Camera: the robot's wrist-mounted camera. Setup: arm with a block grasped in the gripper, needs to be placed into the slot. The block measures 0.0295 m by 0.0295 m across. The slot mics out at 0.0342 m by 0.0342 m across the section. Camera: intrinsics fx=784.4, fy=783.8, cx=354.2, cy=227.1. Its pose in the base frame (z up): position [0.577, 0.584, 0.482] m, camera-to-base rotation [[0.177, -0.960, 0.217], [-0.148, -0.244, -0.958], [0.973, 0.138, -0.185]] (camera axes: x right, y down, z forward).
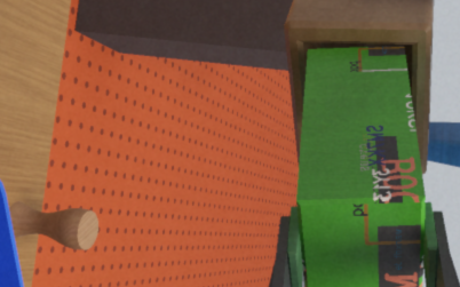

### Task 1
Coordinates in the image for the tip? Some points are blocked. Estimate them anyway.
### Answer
(357, 89)
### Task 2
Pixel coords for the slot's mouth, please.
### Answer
(358, 93)
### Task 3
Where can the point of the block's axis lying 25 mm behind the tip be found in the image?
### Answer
(358, 130)
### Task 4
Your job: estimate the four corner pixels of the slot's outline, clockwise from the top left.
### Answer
(302, 45), (412, 47), (410, 138), (310, 135)
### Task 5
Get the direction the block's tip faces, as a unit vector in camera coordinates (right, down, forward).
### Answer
[-0.01, -0.62, 0.78]
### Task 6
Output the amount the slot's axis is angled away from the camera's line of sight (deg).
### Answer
32.6
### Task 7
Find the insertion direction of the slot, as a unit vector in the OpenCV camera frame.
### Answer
[0.10, -0.66, 0.74]
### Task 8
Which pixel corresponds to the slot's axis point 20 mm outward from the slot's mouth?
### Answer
(352, 128)
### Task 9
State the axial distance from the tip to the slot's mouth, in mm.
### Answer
2.5
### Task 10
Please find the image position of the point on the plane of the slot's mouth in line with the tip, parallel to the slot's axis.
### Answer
(358, 84)
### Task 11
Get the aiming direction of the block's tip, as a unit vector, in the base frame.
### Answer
[0.76, -0.60, -0.24]
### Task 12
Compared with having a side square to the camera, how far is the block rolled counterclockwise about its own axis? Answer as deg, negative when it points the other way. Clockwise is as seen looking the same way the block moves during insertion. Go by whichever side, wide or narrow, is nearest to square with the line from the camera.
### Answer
0.0
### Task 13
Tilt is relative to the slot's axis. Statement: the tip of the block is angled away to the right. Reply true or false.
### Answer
false
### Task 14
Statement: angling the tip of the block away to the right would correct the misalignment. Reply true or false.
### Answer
true
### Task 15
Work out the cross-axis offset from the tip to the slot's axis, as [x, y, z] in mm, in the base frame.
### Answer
[-1.9, -2.7, 0.2]
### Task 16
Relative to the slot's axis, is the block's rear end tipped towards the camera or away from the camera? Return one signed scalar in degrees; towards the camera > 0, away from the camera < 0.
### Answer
4.5
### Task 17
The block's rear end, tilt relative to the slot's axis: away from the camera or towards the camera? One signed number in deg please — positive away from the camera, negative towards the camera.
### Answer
-4.5
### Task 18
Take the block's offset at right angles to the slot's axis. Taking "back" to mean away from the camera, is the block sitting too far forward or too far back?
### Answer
too far forward
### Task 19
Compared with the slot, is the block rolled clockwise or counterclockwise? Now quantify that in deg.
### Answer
0.0 deg
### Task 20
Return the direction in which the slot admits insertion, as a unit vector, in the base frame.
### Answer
[0.82, -0.56, -0.13]
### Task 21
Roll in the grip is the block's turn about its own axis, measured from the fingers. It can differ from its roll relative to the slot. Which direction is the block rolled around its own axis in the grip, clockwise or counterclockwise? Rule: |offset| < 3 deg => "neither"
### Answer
neither
